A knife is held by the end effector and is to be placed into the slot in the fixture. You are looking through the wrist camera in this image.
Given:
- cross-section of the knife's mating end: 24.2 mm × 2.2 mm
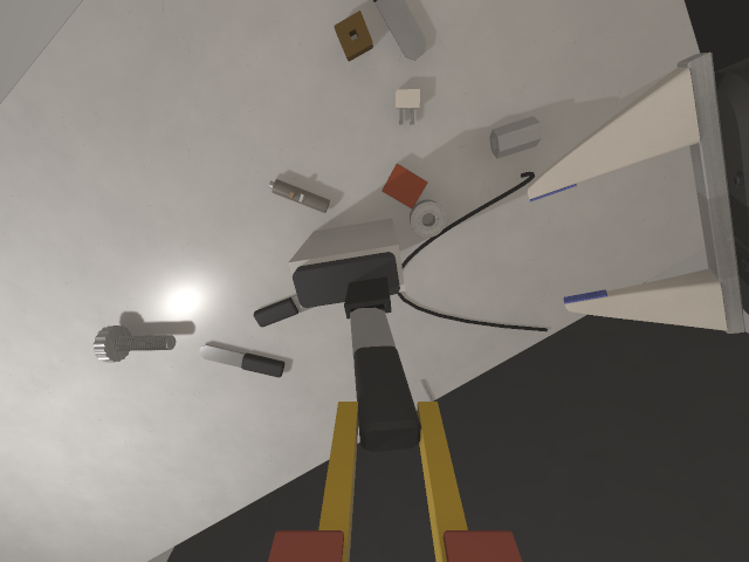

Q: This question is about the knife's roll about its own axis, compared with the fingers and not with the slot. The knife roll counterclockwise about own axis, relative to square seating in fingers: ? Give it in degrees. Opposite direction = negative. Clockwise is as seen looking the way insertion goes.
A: 0
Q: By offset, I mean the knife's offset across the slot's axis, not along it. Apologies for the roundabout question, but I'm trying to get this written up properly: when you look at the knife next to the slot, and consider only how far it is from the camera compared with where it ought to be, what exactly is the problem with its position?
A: It's too close to the camera
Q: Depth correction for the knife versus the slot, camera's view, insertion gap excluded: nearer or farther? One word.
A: farther
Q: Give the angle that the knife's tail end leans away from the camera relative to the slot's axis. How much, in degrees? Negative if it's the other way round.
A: -1
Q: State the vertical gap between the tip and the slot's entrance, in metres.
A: 0.0058 m
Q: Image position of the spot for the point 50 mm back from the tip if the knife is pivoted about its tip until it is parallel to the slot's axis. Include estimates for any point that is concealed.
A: (364, 347)
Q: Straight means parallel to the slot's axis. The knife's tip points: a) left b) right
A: a
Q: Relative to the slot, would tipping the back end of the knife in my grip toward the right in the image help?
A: No
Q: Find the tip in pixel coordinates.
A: (366, 308)
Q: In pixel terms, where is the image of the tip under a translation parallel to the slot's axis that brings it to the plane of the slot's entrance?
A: (366, 305)
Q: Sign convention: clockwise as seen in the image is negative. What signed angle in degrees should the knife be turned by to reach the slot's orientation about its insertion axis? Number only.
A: 10
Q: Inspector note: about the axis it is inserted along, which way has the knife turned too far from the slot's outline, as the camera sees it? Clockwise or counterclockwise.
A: clockwise
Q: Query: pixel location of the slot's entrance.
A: (367, 308)
